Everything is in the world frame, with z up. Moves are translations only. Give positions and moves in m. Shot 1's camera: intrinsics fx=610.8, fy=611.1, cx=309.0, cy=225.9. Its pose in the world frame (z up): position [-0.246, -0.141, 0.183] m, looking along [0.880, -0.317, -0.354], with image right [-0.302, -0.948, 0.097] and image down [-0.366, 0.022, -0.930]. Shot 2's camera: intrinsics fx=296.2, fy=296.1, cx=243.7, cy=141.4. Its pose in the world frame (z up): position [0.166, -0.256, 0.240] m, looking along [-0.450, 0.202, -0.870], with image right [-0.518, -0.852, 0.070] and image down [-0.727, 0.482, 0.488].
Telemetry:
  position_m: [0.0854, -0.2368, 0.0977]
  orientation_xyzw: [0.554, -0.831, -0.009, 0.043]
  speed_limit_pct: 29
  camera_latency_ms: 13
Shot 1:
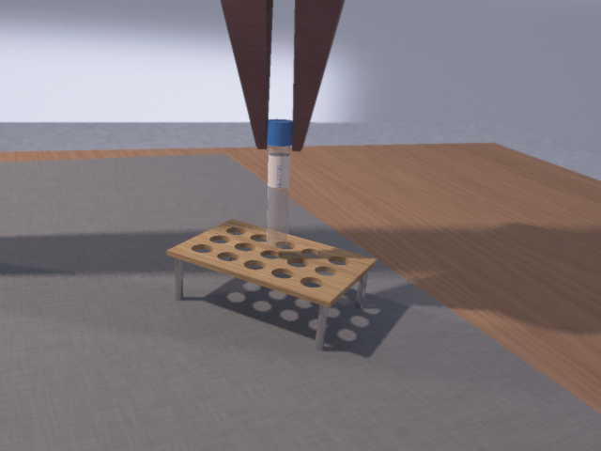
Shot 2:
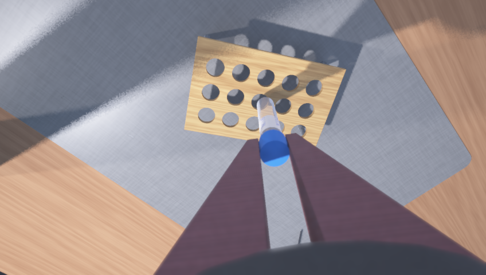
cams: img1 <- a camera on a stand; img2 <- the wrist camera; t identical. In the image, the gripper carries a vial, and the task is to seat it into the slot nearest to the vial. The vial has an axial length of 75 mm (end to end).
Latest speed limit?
29%
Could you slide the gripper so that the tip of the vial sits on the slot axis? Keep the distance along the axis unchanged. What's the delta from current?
[0.0013, 0.0029, 0.0000]
